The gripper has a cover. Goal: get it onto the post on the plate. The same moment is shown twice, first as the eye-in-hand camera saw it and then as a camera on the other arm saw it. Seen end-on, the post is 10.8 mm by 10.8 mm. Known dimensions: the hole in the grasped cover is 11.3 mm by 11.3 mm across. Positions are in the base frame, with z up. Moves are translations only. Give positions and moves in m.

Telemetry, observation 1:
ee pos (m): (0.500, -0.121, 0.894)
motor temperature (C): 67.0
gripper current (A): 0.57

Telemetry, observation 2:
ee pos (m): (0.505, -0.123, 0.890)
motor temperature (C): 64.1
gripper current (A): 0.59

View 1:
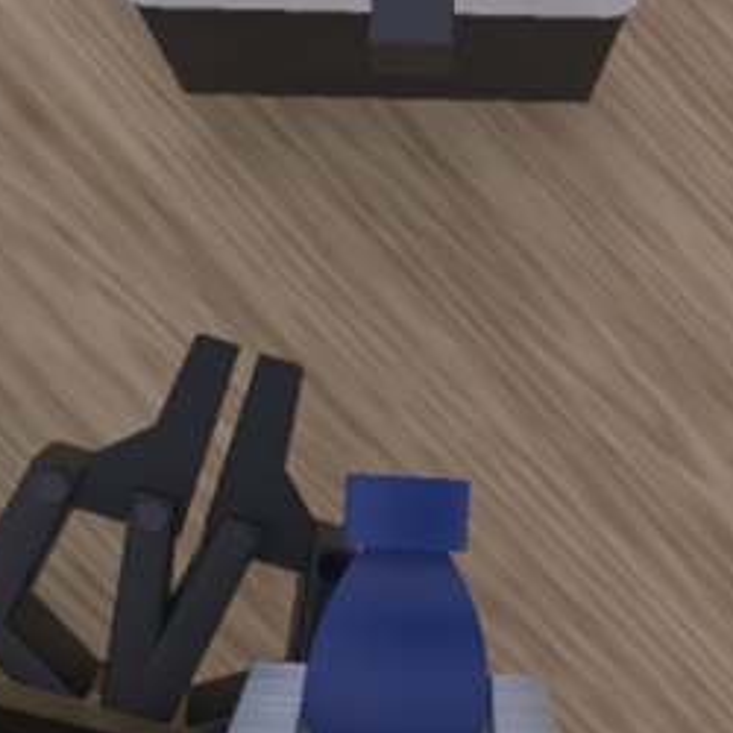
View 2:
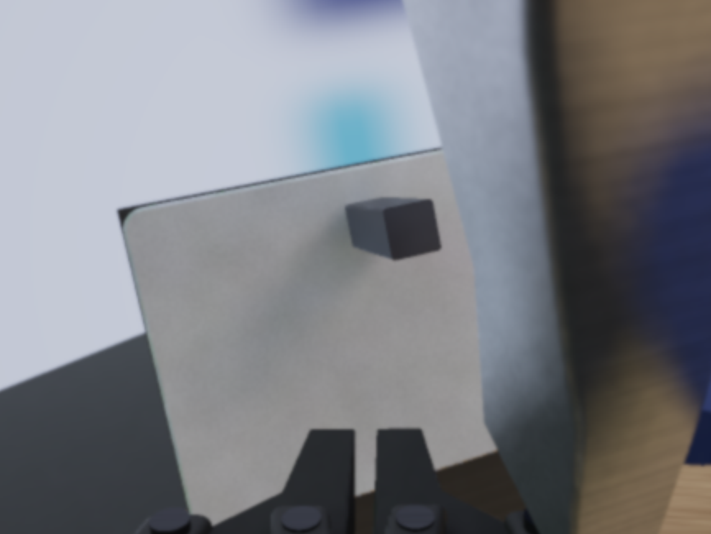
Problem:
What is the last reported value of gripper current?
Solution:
0.59 A
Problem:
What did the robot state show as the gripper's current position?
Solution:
(0.505, -0.123, 0.890)
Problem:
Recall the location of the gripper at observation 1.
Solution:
(0.500, -0.121, 0.894)
